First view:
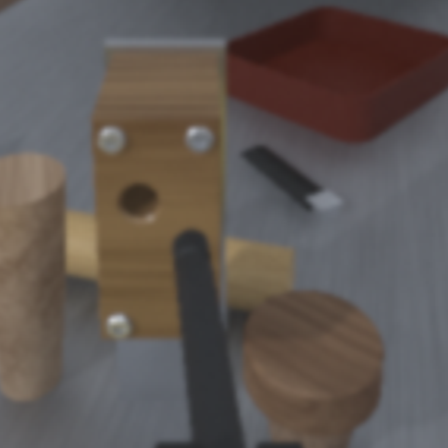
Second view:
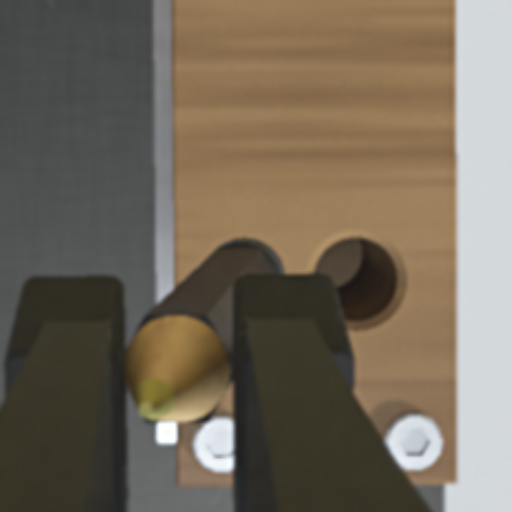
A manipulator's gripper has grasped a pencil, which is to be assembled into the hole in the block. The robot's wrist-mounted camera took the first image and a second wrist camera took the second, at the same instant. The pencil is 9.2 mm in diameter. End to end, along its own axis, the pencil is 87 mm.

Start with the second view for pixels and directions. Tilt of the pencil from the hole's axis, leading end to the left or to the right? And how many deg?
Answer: 6 deg right
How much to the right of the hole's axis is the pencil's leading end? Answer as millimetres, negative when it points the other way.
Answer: -13.8
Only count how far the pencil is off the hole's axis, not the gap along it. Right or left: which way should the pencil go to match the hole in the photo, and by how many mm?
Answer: Right, 13.8 mm
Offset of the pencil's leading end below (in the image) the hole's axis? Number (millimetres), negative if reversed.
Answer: -1.6
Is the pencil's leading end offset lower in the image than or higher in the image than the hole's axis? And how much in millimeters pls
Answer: 1.6 mm higher
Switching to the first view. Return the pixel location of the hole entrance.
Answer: [139, 203]
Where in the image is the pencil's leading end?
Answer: [190, 242]
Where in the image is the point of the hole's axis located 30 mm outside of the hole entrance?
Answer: [127, 281]
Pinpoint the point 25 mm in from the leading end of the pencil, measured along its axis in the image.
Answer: [200, 316]
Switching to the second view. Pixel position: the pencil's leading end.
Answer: [245, 277]
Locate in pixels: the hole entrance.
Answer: [356, 280]
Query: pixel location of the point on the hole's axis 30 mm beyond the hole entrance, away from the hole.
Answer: [384, 306]
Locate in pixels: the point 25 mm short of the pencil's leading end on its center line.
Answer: [226, 302]
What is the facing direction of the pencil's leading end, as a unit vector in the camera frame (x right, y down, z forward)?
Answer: [0.11, -0.06, 0.99]
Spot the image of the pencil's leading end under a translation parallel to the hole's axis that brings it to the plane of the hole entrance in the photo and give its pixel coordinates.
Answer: [240, 267]
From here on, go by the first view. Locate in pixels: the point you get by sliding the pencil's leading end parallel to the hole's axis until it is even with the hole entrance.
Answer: [191, 208]
